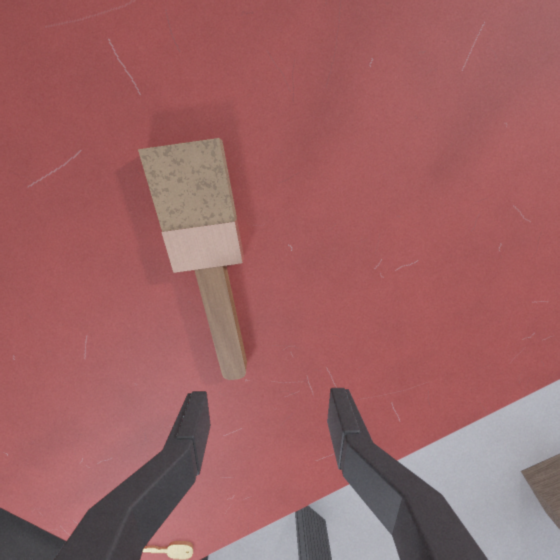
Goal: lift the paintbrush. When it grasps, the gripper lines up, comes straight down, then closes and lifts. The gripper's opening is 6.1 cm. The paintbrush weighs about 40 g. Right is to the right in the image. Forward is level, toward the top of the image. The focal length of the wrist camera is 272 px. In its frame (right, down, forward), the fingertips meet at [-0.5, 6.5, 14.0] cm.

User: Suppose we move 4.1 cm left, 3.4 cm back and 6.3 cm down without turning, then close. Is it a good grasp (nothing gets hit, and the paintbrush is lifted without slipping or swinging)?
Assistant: Yes

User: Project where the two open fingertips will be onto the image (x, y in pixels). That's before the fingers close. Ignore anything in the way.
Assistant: [176, 377] and [256, 375]

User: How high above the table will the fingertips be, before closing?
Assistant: 0.8 cm
